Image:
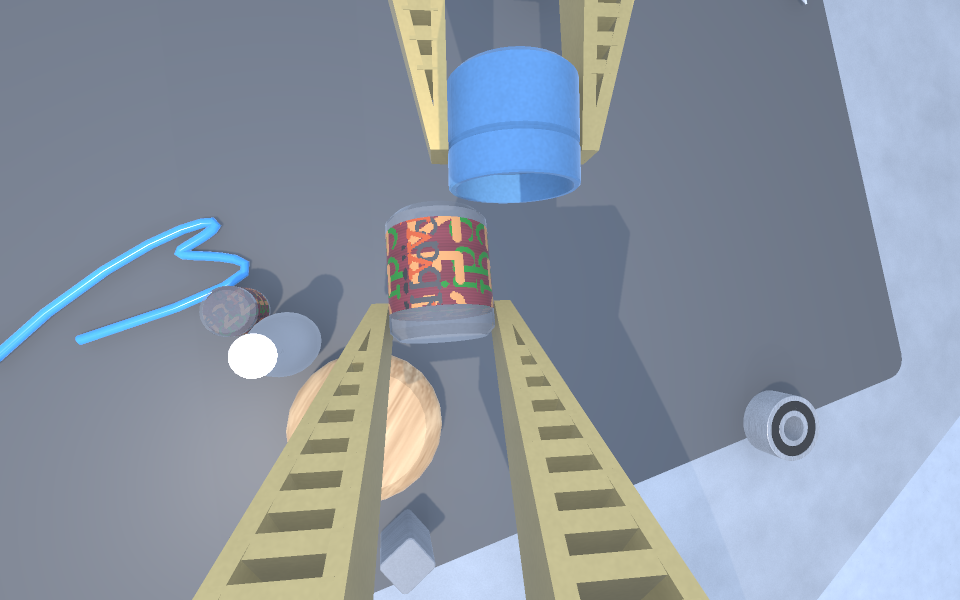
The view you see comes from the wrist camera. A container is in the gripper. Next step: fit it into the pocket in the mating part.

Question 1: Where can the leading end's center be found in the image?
[435, 217]

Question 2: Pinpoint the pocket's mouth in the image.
[514, 189]

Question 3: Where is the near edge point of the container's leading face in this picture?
[430, 200]

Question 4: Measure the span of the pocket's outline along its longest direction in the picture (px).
119 px

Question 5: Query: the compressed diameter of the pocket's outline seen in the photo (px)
29 px

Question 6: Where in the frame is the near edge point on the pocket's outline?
[520, 173]

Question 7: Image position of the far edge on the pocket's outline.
[509, 202]

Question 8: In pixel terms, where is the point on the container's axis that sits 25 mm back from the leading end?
[442, 320]

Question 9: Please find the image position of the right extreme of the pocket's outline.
[572, 188]

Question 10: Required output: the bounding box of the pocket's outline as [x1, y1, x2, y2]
[455, 173, 574, 202]

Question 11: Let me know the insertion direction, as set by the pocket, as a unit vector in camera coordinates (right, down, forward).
[-0.03, -1.00, -0.02]

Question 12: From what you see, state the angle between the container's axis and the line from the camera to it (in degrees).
68 deg

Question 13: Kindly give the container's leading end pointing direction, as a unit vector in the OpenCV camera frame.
[-0.08, -0.98, 0.17]

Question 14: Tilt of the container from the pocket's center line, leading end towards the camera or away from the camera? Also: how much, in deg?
away, 11 deg

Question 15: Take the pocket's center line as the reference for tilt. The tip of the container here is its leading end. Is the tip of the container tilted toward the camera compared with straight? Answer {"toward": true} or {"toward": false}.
{"toward": false}

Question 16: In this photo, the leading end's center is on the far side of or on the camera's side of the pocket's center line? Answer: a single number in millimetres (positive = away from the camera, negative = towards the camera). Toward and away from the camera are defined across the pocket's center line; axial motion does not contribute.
+7

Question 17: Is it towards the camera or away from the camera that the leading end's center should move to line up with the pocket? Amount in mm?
towards, 7 mm

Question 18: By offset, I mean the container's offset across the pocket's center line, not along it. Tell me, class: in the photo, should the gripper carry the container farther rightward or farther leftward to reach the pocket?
It should carry it farther rightward.

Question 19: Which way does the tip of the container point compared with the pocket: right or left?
Left

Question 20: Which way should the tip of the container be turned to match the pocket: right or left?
Right
